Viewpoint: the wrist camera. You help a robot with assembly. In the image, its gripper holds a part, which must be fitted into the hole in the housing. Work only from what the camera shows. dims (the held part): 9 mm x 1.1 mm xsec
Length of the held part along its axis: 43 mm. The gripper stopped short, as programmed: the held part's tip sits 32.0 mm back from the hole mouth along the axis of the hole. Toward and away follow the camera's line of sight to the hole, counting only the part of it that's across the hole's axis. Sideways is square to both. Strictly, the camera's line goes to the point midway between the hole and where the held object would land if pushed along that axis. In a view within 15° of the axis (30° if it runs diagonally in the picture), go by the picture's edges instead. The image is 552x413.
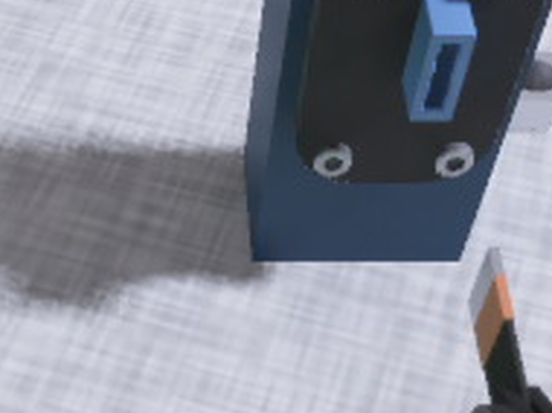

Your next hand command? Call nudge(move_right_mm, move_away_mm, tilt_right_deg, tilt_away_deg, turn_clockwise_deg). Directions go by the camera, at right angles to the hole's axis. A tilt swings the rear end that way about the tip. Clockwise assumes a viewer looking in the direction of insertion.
nudge(0.0, 0.0, 0, 0, 0)
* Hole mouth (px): (441,79)
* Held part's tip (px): (482,274)
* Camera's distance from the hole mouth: 16.8 cm
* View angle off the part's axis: 51°
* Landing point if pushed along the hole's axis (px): (441,79)
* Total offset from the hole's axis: 0.0 mm
